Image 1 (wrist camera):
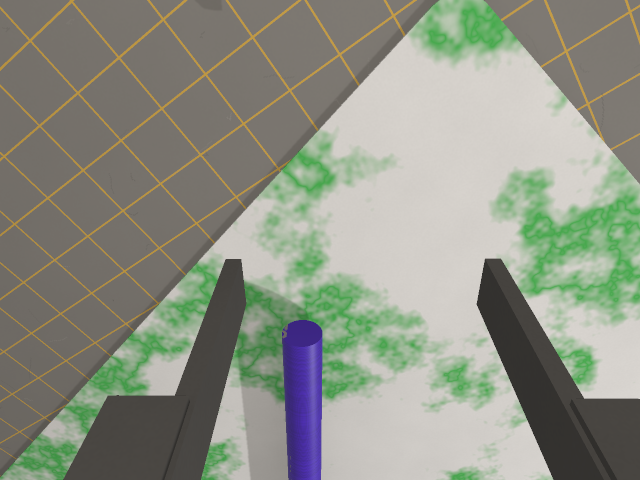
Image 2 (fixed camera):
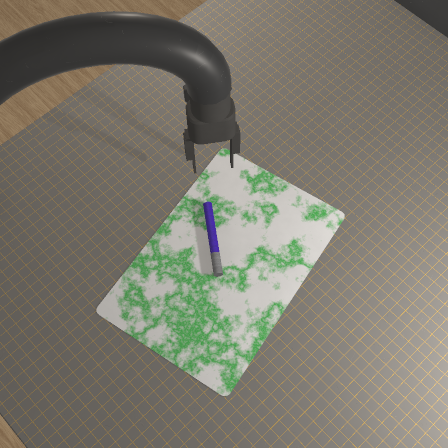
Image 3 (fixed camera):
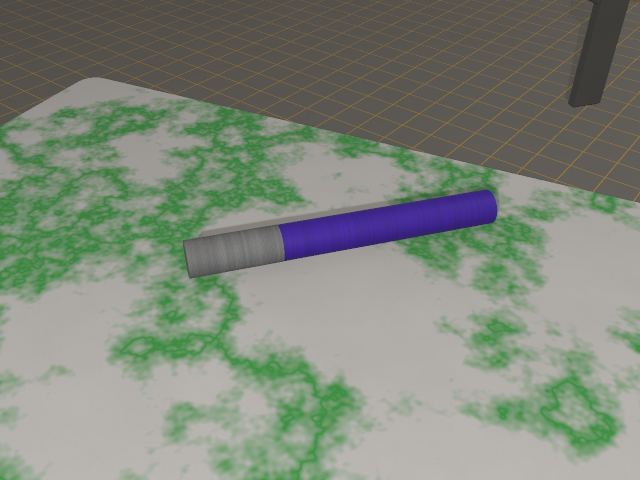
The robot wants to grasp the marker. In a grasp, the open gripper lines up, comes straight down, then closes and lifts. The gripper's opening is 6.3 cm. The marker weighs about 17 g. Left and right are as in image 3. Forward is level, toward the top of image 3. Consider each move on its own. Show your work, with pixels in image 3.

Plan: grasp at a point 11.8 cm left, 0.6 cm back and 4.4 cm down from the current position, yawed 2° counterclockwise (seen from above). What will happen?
Open fingertips: (327, 190) and (378, 268)
Their height above the table: 0.2 cm
Way in: clear.
The fingers overlap it by 1.4 cm from their tips.
Width at the pads: 1.6 cm
Once gripped, the pads press on it head-on.
Weight: about 17 g
Center of mass: (345, 231), 0.7 cm horizontally from the middle of where it's gripped
The pads can hold that.
Answer: It's held firmly, and lifts cleanly.

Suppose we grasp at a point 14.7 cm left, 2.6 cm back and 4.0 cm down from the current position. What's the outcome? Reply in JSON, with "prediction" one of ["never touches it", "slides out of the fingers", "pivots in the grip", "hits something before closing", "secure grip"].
Open fingertips: (268, 206) and (308, 292)
Their height above the table: 0.6 cm
Way in: clear.
The fingers overlap it by 1.1 cm from their tips.
Width at the pads: 1.5 cm
Once gripped, the pads press on it head-on.
Weight: about 17 g
Center of mass: (345, 231), 2.8 cm horizontally from the middle of where it's gripped
The pads can hold that.
Answer: {"prediction": "secure grip"}

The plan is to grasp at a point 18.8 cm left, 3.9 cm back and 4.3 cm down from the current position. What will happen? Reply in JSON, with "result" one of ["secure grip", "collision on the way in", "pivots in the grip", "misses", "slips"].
Open fingertips: (175, 226) and (200, 320)
Their height above the table: 0.3 cm
Way in: clear.
The fingers overlap it by 1.3 cm from their tips.
Width at the pads: 1.5 cm
Once gripped, the pads press on it head-on.
Weight: about 17 g
Center of mass: (345, 231), 6.8 cm horizontally from the middle of where it's gripped
The pads can hold that.
Answer: {"result": "secure grip"}
